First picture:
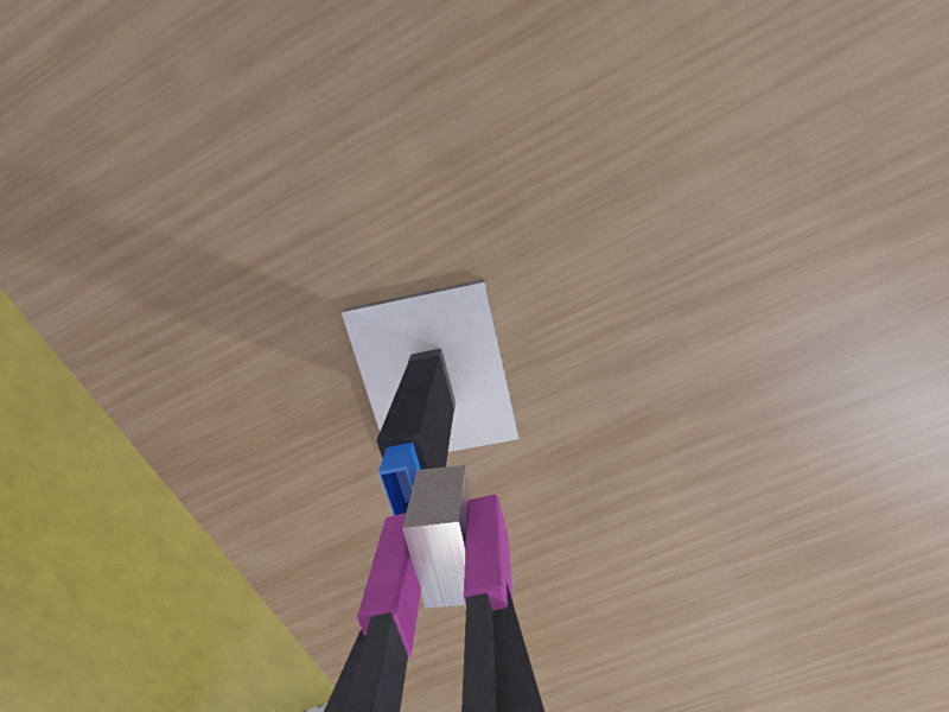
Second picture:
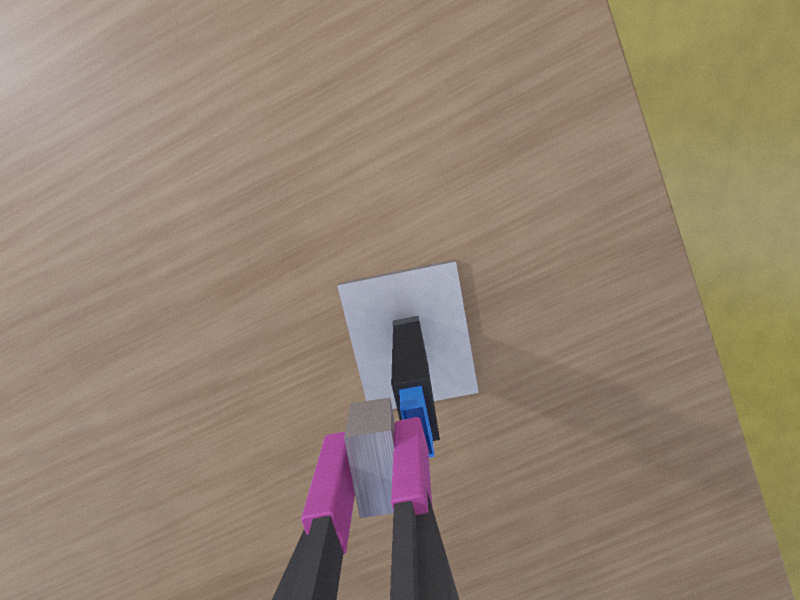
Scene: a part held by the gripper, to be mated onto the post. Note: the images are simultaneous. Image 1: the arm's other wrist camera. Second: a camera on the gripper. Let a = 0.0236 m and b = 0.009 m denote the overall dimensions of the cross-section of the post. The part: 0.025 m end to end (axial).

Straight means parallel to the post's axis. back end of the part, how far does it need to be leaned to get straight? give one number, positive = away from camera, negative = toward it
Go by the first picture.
-4°
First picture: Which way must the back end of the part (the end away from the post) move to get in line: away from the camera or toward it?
Toward it
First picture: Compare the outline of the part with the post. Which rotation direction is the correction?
Counterclockwise
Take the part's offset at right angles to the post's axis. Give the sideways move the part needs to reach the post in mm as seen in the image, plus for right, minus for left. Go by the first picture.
-15.2 mm
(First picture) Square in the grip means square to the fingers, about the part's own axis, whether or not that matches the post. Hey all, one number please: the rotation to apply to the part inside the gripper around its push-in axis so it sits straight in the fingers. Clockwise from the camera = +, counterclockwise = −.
-5°
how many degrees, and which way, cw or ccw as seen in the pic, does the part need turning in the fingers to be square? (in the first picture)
5° ccw
